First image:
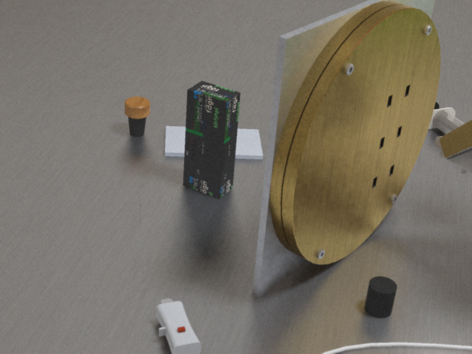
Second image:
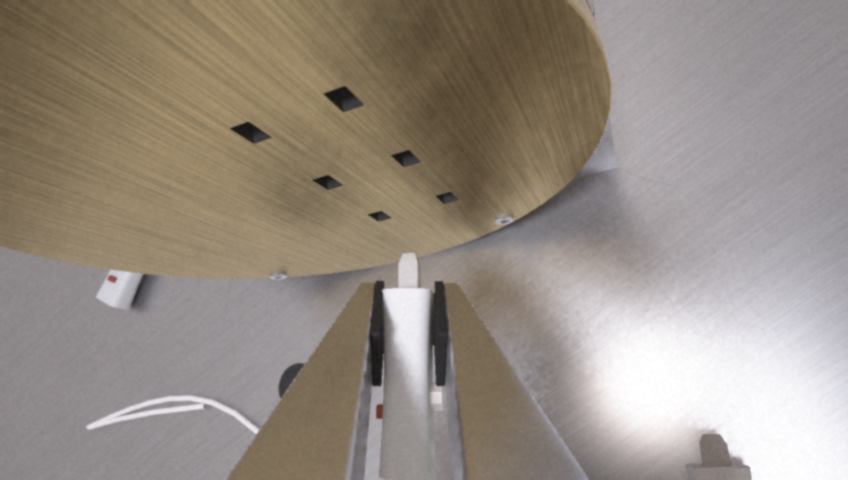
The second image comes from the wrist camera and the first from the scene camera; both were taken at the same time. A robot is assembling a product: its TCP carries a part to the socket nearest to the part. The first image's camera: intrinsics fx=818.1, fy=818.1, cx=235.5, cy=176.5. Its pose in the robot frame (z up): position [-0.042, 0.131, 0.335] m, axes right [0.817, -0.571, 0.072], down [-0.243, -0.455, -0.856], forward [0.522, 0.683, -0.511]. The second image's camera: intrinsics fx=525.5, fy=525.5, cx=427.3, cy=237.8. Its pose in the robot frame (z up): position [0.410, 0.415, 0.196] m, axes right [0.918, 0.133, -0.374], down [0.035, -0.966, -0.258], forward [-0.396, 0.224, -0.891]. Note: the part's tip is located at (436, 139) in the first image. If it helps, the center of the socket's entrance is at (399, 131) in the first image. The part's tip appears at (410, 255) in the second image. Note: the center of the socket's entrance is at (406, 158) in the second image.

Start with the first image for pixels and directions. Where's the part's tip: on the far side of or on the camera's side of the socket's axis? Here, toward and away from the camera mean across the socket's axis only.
Camera's side

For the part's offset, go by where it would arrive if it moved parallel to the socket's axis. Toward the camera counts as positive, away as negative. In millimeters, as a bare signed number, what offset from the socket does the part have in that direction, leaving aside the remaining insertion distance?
2.3

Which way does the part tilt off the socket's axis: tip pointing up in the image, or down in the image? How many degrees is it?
Up, 7°

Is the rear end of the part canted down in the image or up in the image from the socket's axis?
Down

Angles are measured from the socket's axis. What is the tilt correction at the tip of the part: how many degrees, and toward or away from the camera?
6° toward the camera

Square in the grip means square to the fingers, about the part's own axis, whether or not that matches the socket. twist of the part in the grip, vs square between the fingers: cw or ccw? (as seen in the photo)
ccw

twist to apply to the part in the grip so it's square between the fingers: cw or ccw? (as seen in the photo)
cw

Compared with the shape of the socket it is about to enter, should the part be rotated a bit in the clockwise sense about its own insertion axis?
No

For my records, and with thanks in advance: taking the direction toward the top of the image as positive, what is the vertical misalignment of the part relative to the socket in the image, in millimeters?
+4.4 mm
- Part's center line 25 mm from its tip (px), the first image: (467, 156)
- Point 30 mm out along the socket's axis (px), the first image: (438, 147)
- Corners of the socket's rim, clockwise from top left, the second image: (390, 155), (408, 149), (421, 162), (403, 167)
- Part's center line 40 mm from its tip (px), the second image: (408, 437)
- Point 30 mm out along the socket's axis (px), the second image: (419, 270)
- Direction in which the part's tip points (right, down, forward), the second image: [0.00, -0.98, 0.21]
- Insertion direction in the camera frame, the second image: [-0.12, -0.94, 0.32]
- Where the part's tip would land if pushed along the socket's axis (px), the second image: (398, 151)
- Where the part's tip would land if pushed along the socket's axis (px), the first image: (400, 125)
